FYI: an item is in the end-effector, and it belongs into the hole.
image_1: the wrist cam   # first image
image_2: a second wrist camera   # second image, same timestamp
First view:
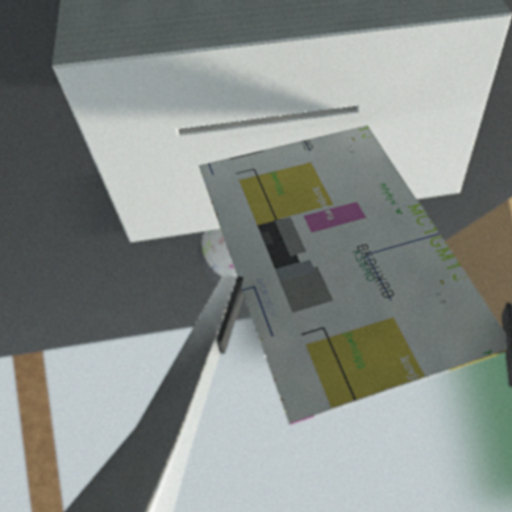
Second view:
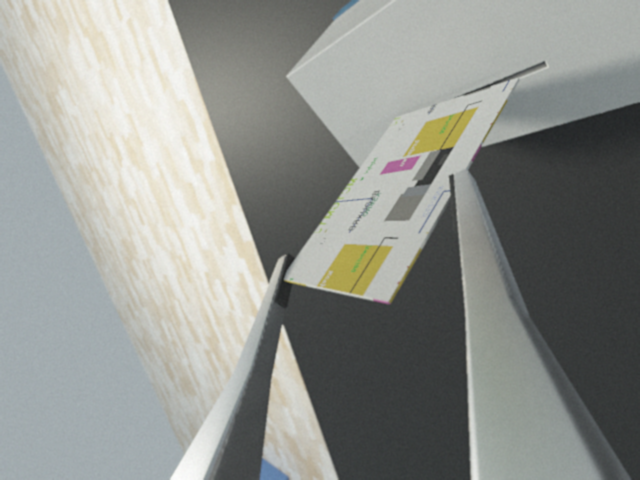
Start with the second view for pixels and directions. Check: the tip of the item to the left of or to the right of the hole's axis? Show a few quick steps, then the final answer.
Tip at [448, 100], hole at [468, 95]
Gap along the axis ≈ 6.9 mm
Pushed straight in, it lands at [454, 90]
Its miss has a component of 14.8 px to the left
Scale that way ≈ 2.69 px/mm
Offset = 14.8 / 2.69 = 5.5 mm
=> Left
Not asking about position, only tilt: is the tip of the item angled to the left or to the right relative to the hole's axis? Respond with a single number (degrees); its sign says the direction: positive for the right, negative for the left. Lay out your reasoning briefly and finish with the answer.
Tip at [448, 100]
50 mm back along its center line: [383, 200]
If it were straight, that would be at [399, 196]
The difference has a component of 13.4 px to the left
At about 3.14 px/mm, that's 13.4 / 3.14 = 4.3 mm
Its rear end leans asin(4.3 / 50) = 5° that way, so its tip points to the right
=> 5
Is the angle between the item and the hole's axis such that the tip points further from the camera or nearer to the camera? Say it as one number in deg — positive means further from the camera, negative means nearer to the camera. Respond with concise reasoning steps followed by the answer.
Tip at [448, 100]
50 mm back along its center line: [383, 200]
If it were straight, that would be at [399, 196]
The difference has a component of 11.5 px further from the camera
At about 1.94 px/mm, that's 11.5 / 1.94 = 5.9 mm
Its rear end leans asin(5.9 / 50) = 7° that way, so its tip points nearer to the camera
=> -7
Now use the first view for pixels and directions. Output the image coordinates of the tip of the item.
[285, 145]
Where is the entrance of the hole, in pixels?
[269, 120]
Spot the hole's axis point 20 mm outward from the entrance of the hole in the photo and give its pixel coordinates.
[280, 164]
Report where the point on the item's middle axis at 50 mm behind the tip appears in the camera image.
[345, 265]
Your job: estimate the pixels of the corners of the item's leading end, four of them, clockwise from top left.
[202, 163], [363, 125], [363, 127], [203, 166]
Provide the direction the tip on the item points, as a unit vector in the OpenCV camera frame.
[-0.34, -0.78, 0.53]
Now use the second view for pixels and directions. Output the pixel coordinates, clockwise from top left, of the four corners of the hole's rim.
[408, 117], [544, 62], [546, 67], [411, 121]
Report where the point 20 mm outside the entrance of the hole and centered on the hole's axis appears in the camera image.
[452, 129]
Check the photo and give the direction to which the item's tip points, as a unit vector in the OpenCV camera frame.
[0.54, -0.77, 0.34]
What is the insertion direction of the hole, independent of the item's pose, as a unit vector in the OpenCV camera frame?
[0.46, -0.76, 0.46]
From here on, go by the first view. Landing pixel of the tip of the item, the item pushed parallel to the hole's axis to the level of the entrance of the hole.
[281, 130]
